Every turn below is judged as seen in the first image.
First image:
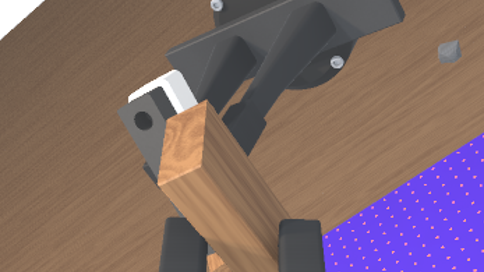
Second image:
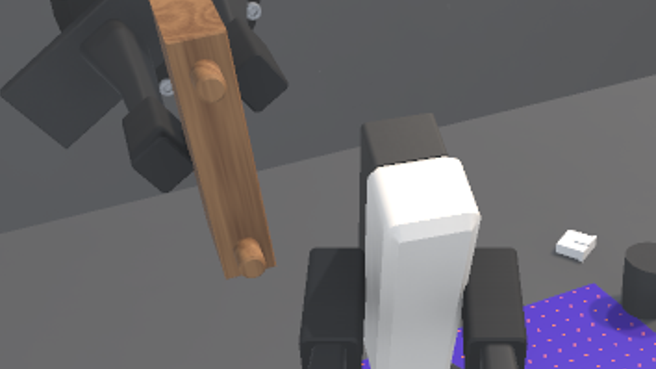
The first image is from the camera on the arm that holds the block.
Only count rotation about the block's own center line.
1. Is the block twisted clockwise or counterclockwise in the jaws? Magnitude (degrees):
counterclockwise, 31°
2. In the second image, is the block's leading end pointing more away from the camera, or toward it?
toward
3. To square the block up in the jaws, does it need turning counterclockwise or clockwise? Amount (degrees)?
clockwise, 31°
